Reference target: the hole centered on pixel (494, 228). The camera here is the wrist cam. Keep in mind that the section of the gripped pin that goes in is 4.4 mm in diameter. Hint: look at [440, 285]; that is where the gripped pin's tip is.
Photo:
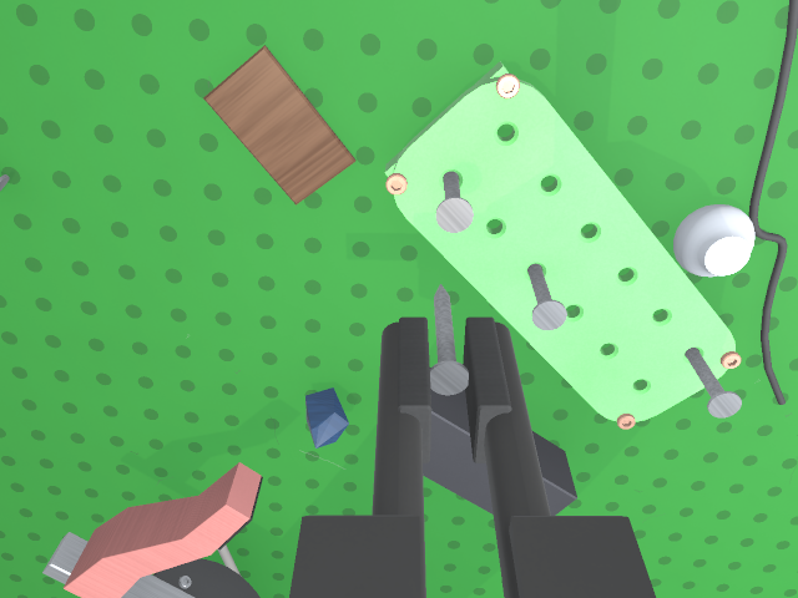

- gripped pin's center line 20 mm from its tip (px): [444, 327]
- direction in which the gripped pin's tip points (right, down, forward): [0.00, -0.57, 0.82]
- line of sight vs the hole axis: 24.8°
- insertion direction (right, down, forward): [0.03, -0.51, 0.86]
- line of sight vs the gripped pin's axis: 33.0°
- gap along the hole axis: 22 mm
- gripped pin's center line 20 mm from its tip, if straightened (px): [442, 323]
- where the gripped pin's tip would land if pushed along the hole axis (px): [439, 250]

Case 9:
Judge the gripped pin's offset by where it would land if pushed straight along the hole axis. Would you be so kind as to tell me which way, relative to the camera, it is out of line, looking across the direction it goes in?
Away from the camera

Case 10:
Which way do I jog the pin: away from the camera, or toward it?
toward

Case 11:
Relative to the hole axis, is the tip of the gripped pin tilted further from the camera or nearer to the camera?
nearer

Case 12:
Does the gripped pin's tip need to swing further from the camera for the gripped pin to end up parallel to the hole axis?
yes

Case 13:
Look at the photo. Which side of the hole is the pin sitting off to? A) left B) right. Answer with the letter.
A

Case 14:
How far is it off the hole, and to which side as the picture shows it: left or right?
18 mm to the left
